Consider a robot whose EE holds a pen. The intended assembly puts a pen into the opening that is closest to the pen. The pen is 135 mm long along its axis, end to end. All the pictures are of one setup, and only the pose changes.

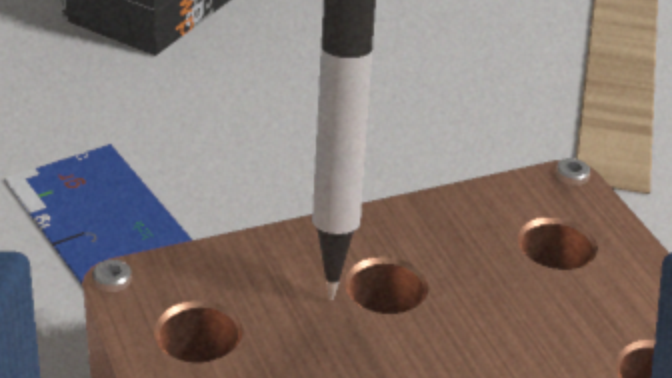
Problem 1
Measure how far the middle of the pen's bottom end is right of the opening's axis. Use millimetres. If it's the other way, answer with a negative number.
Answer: -9.6
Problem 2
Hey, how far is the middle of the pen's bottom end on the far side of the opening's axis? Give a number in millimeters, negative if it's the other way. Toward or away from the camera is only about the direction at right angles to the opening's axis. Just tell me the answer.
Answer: -5.7
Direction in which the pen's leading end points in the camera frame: [-0.06, 0.86, 0.51]

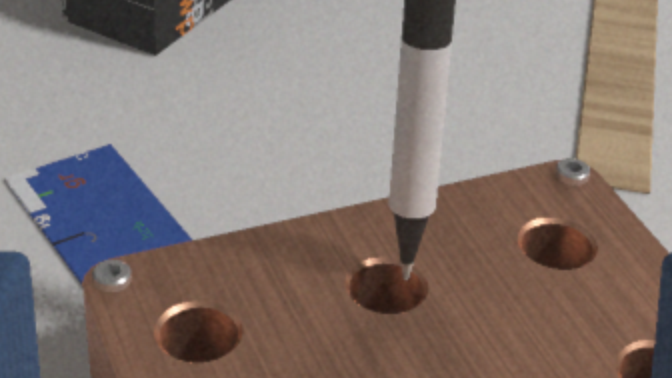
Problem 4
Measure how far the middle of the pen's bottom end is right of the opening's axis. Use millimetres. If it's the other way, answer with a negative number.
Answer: +3.3
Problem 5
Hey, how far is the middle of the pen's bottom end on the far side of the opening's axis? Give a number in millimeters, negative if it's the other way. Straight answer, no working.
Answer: +1.9
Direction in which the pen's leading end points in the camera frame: [-0.05, 0.84, 0.54]
